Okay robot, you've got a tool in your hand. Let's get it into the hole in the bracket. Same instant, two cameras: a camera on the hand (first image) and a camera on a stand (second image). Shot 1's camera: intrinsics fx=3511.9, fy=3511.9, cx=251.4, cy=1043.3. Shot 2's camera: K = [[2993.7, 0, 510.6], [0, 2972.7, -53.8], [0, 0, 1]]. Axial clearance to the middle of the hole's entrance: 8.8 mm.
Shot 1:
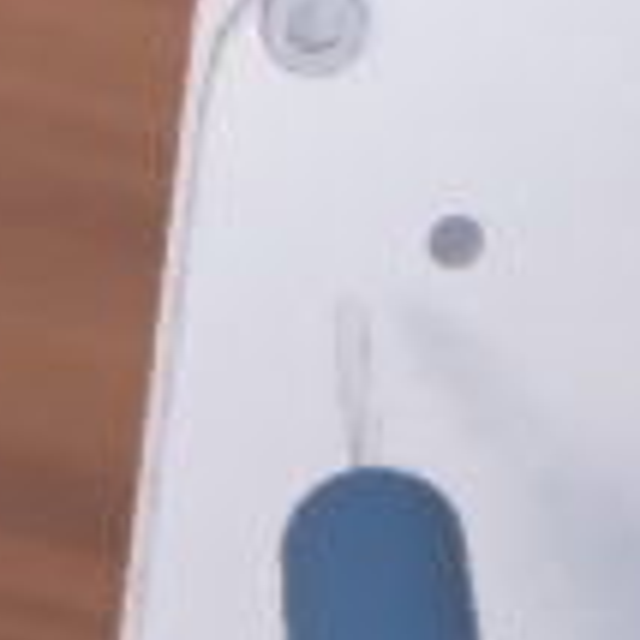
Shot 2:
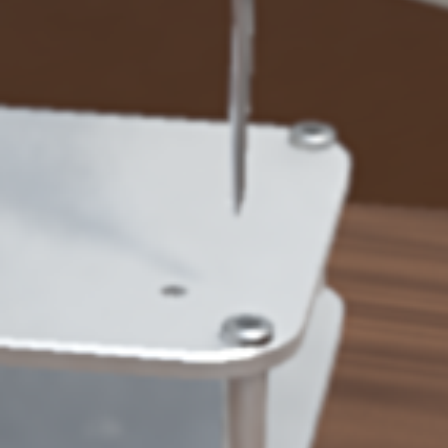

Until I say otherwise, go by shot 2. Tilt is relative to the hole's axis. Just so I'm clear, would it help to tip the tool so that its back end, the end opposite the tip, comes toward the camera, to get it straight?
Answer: Yes
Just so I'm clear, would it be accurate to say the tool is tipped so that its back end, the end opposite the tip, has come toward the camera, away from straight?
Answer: No
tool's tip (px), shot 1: [346, 290]
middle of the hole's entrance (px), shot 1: [456, 242]
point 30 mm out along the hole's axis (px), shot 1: [499, 434]
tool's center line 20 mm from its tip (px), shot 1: [362, 446]
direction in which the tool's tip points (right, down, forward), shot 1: [-0.02, -0.57, 0.82]
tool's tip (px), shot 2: [235, 220]
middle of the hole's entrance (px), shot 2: [173, 291]
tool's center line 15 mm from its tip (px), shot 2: [240, 92]
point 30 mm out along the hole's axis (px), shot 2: [181, 40]
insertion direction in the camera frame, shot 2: [-0.06, 0.96, 0.28]
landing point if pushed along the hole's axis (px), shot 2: [232, 293]
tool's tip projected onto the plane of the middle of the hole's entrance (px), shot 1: [339, 239]
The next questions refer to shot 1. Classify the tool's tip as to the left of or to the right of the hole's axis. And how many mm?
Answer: 6 mm left
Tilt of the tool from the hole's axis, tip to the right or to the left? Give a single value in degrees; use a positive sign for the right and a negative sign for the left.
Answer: +1
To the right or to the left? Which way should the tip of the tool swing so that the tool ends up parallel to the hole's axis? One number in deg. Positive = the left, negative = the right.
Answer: +1
